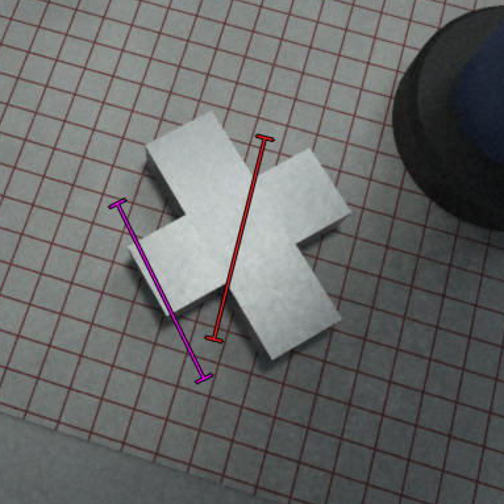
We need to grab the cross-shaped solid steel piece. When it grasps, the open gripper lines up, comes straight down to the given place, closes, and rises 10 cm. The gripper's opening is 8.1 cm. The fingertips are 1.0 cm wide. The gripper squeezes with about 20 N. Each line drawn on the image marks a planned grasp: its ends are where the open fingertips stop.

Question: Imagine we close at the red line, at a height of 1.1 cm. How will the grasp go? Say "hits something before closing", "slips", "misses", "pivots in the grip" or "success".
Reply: success
